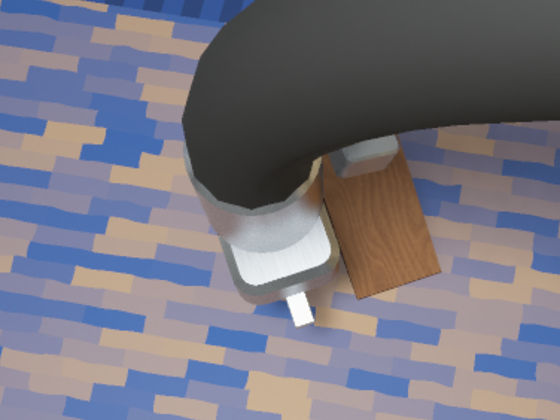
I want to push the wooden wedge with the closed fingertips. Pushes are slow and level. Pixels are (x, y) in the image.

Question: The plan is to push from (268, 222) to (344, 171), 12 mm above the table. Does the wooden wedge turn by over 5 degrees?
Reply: Yes.

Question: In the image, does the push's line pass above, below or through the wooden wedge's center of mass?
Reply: Above it

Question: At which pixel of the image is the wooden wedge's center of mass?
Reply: (370, 200)

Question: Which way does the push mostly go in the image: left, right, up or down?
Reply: right
